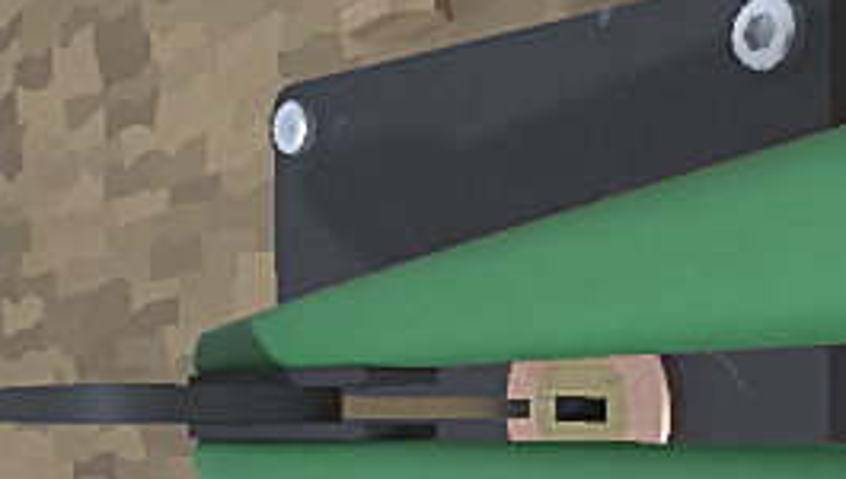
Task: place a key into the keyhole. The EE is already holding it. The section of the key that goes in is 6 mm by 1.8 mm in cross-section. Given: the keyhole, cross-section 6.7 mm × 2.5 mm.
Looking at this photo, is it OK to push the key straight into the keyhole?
Not yet. Swing the key's tail end 3 degrees toward the bottom of the picture and 2 degrees toward the viewer, pivoting on its leading end. Roll it 2 degrees clockwise, as seen from its tail end. Move the key 0.7 mm away from the viewer. Then slide it straight in.
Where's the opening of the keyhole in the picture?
(580, 409)
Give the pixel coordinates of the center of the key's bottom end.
(523, 409)
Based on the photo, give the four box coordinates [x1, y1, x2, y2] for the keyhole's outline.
[555, 395, 606, 423]
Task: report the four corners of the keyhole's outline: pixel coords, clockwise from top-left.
(555, 395), (606, 397), (606, 423), (555, 420)
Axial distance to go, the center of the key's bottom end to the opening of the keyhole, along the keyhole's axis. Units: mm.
8.1 mm
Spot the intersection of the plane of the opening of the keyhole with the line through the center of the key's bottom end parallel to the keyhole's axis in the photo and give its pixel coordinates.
(585, 406)
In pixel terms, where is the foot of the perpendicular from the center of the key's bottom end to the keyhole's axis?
(518, 412)
